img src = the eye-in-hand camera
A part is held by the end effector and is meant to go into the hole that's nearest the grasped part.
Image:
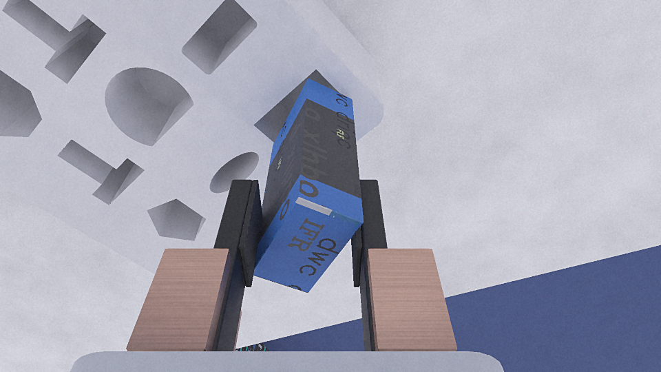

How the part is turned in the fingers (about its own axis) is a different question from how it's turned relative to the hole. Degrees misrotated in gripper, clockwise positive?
+28°

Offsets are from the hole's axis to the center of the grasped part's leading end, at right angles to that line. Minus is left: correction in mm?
-4.4 mm

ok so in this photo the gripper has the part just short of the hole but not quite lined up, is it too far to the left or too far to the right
too far to the right

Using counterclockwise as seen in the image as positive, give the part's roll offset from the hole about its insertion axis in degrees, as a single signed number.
20

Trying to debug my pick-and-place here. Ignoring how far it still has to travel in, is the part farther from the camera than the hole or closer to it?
Farther
